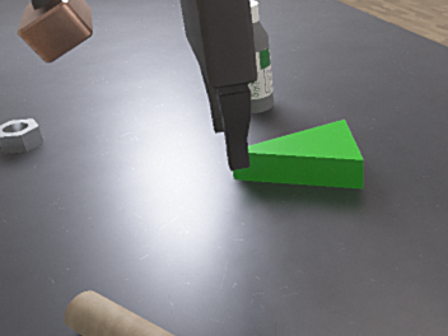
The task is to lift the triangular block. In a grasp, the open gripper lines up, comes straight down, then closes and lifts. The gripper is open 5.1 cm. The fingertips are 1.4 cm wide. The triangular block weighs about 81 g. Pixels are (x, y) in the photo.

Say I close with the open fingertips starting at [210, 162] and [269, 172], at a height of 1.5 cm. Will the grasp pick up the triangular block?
No.
